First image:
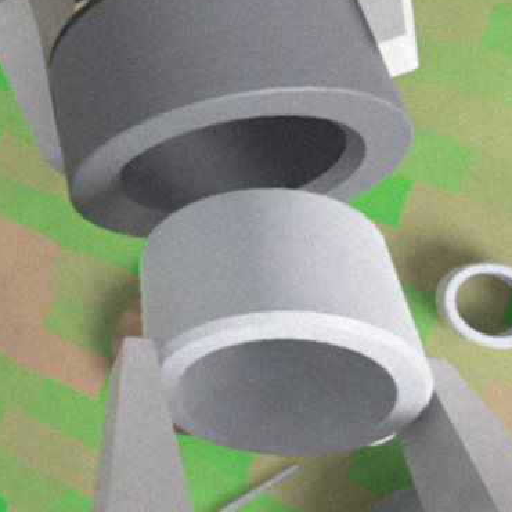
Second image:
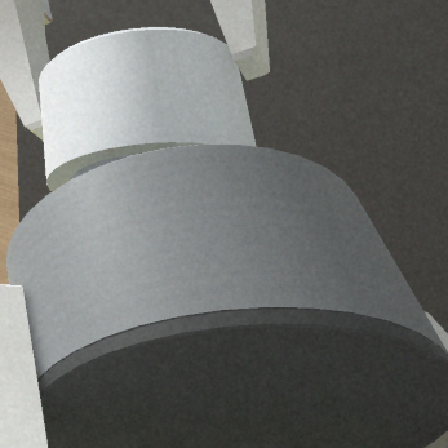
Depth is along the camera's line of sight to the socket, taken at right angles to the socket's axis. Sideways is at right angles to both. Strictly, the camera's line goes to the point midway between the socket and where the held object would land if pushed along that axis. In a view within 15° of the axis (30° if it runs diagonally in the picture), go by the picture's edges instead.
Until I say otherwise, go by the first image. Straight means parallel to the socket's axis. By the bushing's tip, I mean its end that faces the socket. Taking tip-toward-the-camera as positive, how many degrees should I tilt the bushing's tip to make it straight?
20.2 degrees

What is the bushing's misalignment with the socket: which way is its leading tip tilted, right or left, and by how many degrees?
Right, 3.6 degrees
